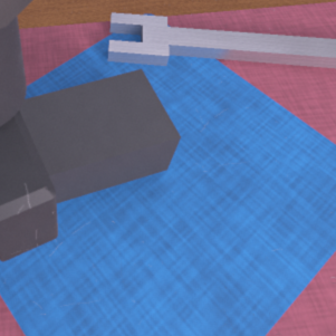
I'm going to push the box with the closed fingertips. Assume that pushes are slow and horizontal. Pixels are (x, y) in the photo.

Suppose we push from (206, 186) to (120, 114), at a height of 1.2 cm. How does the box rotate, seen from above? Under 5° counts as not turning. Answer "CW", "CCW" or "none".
CCW
